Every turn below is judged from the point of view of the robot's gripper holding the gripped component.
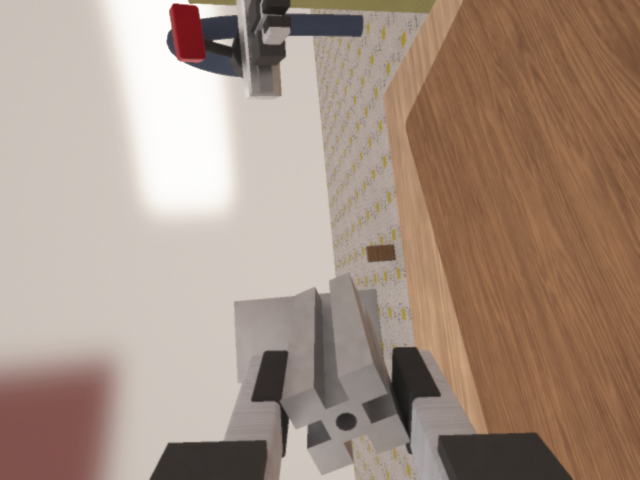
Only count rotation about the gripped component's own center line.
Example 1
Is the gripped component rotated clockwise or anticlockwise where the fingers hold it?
anticlockwise
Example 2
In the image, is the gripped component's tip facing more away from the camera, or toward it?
away
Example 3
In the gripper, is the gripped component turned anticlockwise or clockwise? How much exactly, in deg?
23.2° anticlockwise
